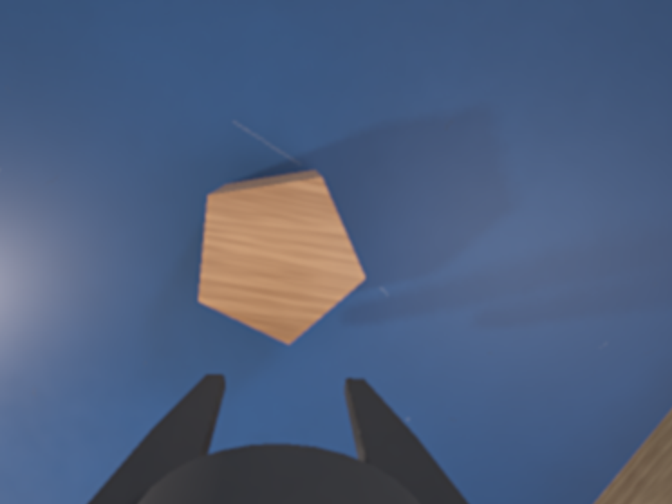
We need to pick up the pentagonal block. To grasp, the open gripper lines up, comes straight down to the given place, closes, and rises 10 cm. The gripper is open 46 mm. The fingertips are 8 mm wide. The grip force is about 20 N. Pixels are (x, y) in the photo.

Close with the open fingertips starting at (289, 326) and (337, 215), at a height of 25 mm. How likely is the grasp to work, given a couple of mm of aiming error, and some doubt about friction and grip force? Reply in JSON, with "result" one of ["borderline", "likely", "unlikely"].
{"result": "unlikely"}
